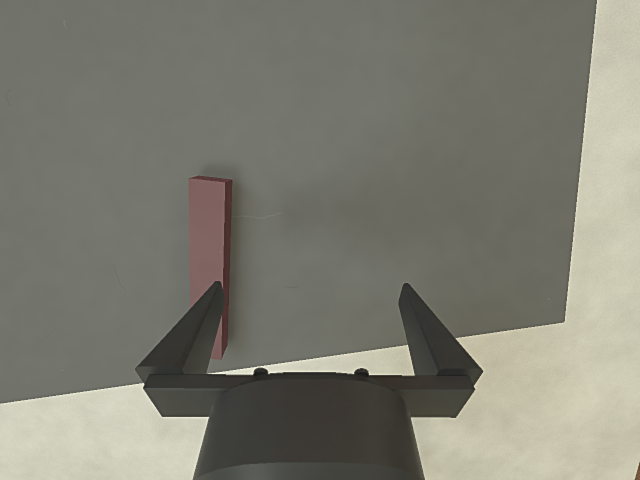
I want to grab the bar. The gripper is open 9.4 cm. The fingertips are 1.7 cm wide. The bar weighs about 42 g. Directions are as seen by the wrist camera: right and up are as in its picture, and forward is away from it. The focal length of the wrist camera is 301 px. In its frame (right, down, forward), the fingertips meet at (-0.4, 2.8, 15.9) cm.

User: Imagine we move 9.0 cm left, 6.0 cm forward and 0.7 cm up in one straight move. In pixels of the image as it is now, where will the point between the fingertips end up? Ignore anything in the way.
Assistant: (191, 267)

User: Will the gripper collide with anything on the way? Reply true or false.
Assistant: true

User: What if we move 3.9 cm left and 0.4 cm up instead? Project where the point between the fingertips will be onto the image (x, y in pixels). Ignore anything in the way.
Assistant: (239, 284)

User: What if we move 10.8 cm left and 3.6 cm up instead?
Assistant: (108, 223)
